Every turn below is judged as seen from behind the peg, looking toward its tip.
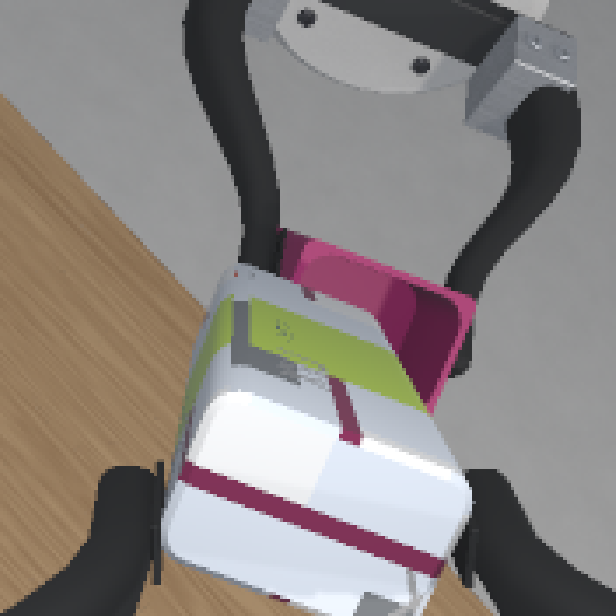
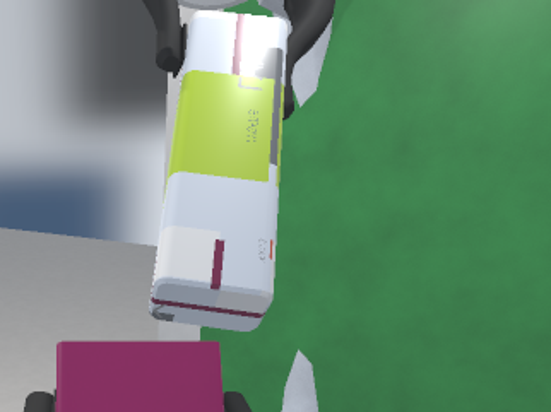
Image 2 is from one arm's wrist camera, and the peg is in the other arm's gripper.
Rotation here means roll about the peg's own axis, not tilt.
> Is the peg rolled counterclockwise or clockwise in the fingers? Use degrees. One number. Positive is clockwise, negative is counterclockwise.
+21
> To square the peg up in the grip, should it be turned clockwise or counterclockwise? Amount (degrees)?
21 deg counterclockwise
